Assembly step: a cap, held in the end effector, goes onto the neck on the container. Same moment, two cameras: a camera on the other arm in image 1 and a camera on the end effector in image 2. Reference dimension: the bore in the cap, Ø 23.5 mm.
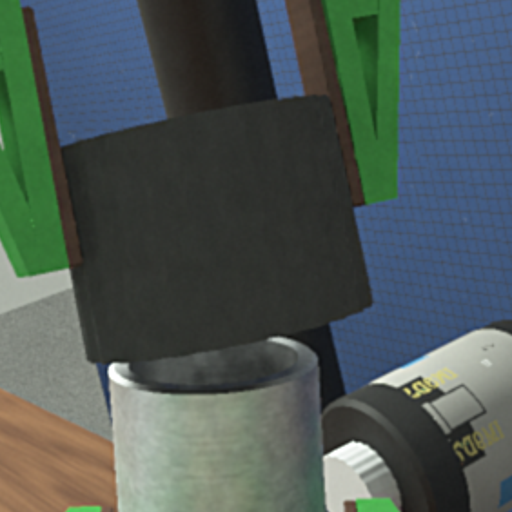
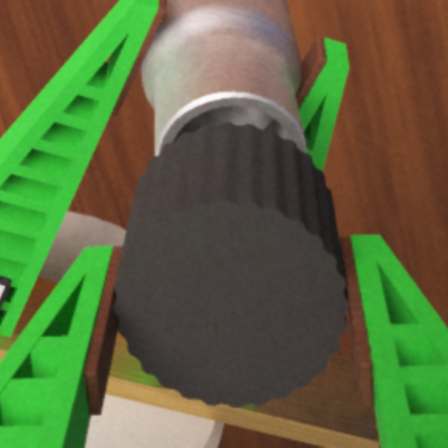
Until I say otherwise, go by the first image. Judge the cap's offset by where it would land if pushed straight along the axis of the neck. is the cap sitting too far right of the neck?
yes
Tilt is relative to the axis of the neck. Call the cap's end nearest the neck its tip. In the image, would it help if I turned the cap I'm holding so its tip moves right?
No
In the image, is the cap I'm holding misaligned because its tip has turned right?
Yes
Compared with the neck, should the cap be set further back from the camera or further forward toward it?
Further back
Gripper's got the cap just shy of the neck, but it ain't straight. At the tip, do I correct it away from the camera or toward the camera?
Away
